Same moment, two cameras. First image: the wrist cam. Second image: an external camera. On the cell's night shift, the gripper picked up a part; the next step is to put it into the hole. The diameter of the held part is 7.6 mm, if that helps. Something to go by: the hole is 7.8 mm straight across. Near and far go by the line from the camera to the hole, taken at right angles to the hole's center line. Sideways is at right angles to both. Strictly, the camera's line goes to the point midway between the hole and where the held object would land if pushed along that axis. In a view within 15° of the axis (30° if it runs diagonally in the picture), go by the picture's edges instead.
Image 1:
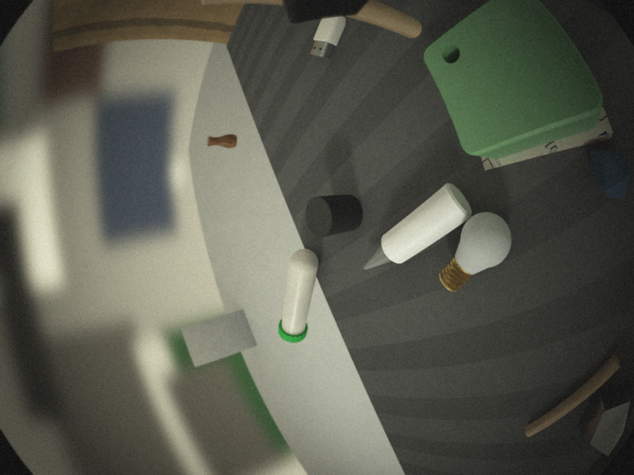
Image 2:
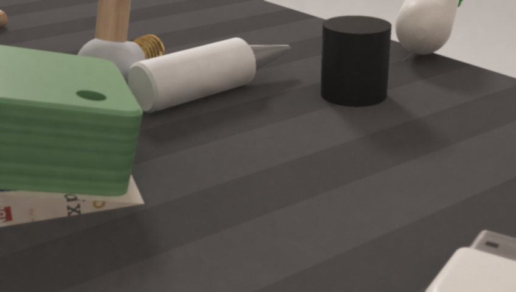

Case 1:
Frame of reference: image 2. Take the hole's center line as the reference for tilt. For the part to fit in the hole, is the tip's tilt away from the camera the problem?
No

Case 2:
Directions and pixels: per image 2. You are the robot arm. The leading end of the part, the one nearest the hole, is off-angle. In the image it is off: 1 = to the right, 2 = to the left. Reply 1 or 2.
1

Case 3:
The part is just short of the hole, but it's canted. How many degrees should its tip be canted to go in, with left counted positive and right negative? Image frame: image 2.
+4°

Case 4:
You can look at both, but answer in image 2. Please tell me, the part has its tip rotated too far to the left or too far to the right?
Too far to the right.

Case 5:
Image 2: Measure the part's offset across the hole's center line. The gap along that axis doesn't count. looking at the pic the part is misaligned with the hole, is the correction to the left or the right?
to the left

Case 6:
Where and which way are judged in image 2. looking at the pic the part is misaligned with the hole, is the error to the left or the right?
to the right

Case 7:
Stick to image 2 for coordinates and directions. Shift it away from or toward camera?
Away

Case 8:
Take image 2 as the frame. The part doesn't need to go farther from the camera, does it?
Yes, it does.

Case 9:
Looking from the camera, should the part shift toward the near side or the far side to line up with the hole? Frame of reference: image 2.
Far side
